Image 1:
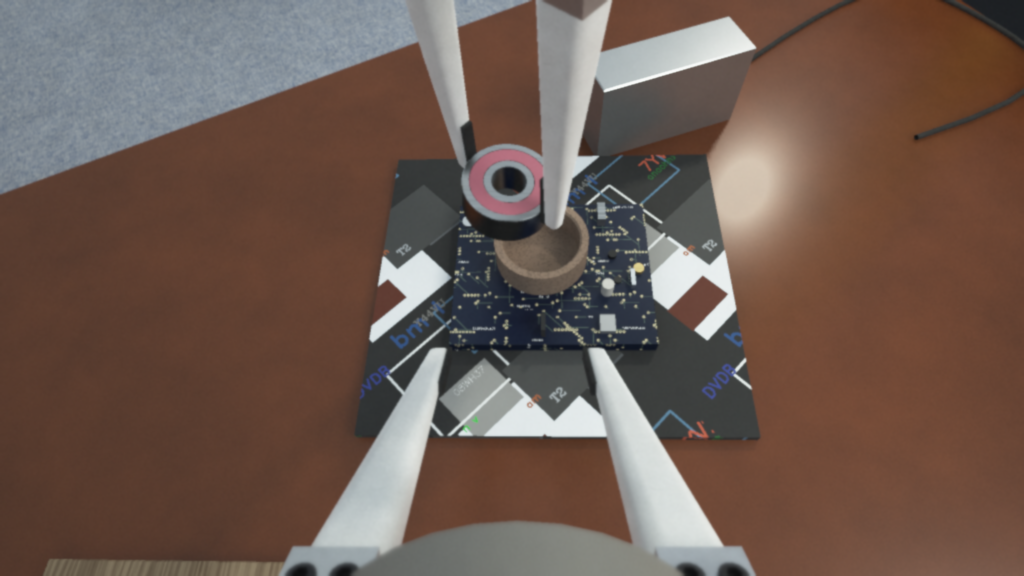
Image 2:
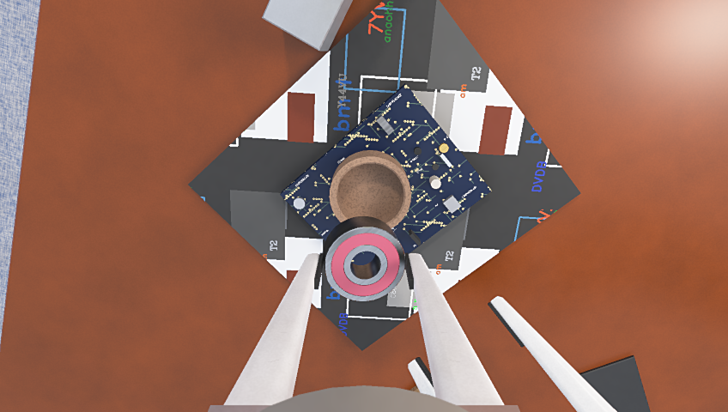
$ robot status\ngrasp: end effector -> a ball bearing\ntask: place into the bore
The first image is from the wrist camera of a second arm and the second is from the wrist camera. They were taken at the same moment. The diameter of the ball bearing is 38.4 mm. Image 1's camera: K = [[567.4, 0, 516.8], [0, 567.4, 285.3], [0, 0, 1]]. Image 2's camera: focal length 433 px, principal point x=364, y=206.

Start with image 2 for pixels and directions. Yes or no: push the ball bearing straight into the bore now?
No. Tilt the ball bearing's rear end 8 degrees to the left, pivoting on its leading end. Shift the ball bearing 5.1 mm to the right and 16.1 mm nearer to the camera. Then push it straight in.
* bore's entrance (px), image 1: x=541, y=237
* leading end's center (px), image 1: x=506, y=202
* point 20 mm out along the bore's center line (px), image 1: x=540, y=213
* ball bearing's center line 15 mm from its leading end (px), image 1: x=508, y=181
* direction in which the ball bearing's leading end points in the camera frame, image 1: [-0.07, 0.43, 0.90]
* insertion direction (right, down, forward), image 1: [0.05, 0.49, 0.87]
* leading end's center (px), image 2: x=361, y=252
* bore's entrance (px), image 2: x=370, y=196
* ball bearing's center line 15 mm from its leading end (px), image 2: x=365, y=265
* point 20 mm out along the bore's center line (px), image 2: x=370, y=208
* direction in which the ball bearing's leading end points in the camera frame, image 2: [-0.13, -0.30, 0.94]
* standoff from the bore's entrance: 40.0 mm
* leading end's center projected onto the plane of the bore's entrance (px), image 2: x=361, y=222
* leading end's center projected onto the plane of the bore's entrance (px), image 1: x=511, y=253
